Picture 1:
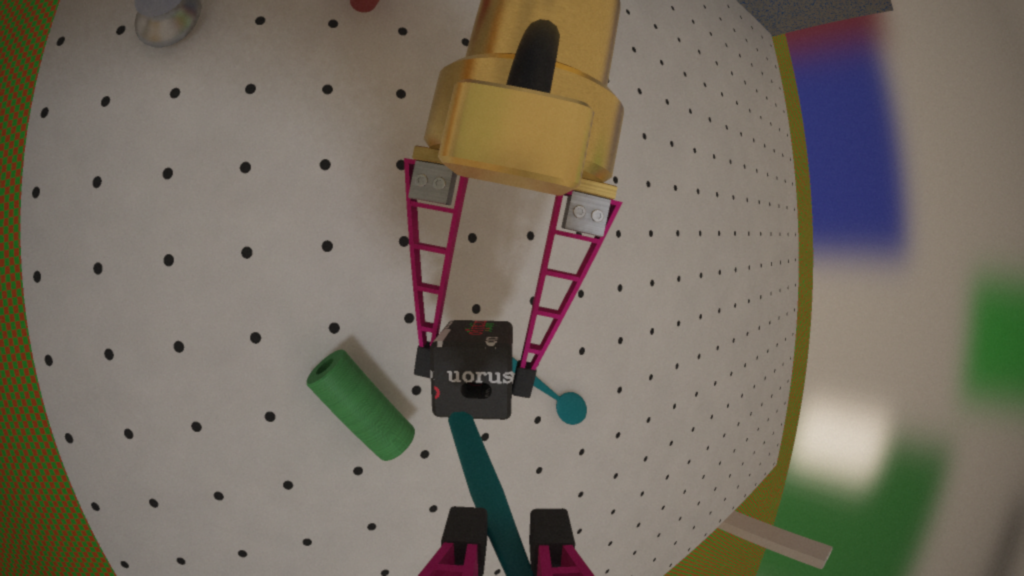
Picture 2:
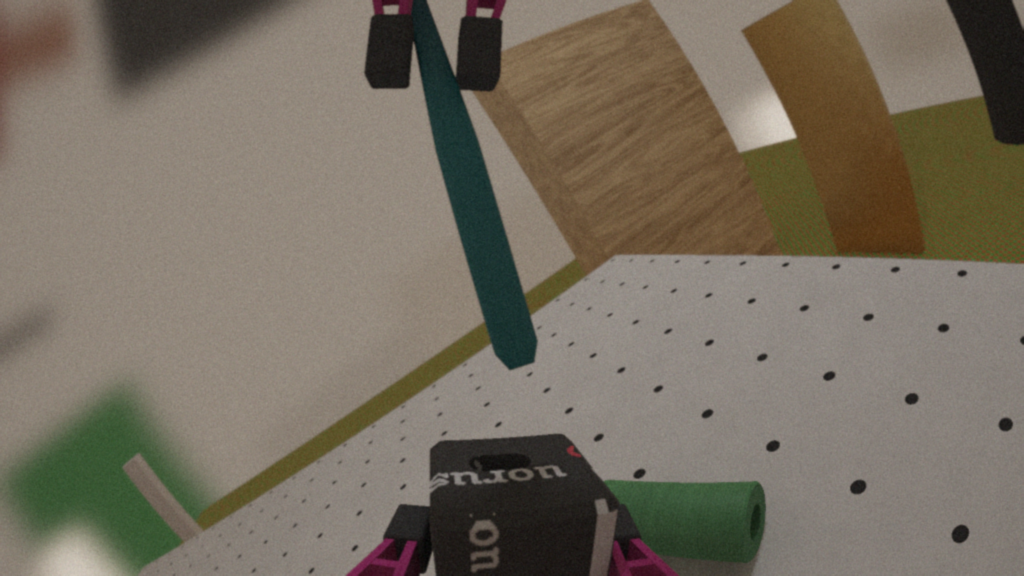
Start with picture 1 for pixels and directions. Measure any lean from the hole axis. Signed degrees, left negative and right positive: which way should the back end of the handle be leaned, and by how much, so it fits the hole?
-17°

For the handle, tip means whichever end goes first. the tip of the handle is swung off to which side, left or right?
left

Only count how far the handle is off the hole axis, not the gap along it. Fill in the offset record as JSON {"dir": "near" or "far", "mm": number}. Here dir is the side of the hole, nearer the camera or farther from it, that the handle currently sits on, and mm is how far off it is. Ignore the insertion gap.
{"dir": "far", "mm": 3.1}

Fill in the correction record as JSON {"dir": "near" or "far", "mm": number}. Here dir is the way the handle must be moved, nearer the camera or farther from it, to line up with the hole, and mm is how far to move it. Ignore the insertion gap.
{"dir": "near", "mm": 3.1}

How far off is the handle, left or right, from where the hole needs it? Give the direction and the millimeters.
4.1 mm left

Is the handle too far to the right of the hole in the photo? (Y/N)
N

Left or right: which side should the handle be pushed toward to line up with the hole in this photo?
right
